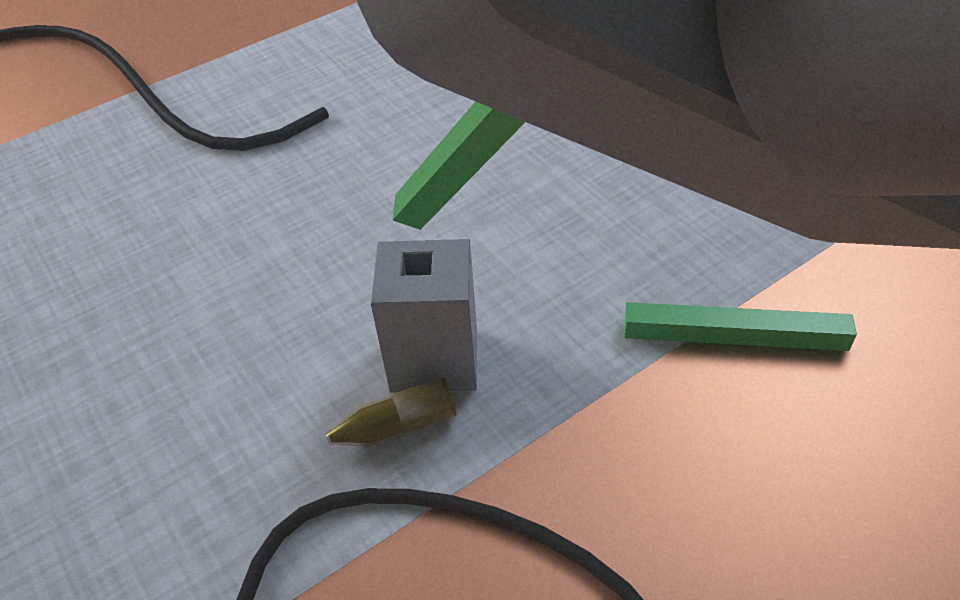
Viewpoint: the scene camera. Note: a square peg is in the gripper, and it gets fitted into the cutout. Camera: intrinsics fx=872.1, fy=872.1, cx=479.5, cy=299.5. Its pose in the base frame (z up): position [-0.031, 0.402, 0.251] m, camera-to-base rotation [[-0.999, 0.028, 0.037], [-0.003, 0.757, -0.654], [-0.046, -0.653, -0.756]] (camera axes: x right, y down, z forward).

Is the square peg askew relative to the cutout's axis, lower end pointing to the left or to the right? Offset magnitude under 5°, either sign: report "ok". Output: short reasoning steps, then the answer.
Lower end at (407, 212)
50 mm back along its center line: (489, 122)
If it were straight, that would be at (386, 70)
The difference has a component of 93.9 px to the right
At about 3.91 px/mm, that's 93.9 / 3.91 = 24.0 mm
Its top leans asin(24.0 / 50) = 29° that way, so its lower end points to the left
Answer: Left
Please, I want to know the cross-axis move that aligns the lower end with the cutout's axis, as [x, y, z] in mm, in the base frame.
[-0.4, -1.0, 0.0]
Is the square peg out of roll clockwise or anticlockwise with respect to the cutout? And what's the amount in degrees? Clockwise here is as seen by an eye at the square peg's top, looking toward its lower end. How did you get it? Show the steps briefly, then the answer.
Across its lower end, its midline runs from (393, 207) to (421, 217)
Matched to the cutout, that would run from (393, 207) to (421, 217)
So it's rolled about 0°
Answer: 0°
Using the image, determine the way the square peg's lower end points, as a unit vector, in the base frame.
[0.52, -0.23, -0.82]
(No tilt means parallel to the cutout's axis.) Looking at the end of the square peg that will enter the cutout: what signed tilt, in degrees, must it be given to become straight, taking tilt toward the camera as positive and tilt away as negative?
21°
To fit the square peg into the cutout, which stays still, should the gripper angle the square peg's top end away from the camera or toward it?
Angle the top end 21 degrees away from the camera.
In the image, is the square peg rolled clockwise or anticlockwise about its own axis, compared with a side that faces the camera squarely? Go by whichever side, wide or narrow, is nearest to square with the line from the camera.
Anticlockwise
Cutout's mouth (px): (416, 263)
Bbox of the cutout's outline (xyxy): [401, 252, 432, 274]
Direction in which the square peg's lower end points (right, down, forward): [-0.48, 0.38, 0.79]
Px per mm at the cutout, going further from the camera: 2.3
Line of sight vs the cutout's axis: 44°
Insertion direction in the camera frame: [0.05, 0.65, 0.76]
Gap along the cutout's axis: 23.4 mm
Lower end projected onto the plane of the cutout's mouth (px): (415, 265)
